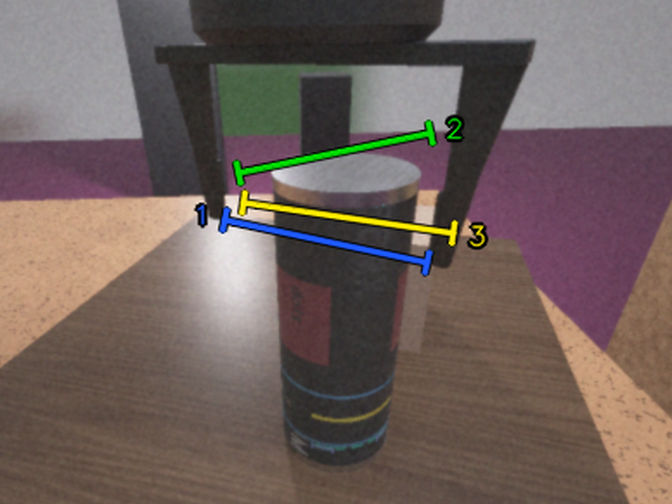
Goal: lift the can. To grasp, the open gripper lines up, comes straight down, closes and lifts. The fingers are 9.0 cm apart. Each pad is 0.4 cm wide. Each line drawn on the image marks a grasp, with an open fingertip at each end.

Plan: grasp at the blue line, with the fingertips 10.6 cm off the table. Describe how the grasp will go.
It's held firmly, and lifts cleanly.
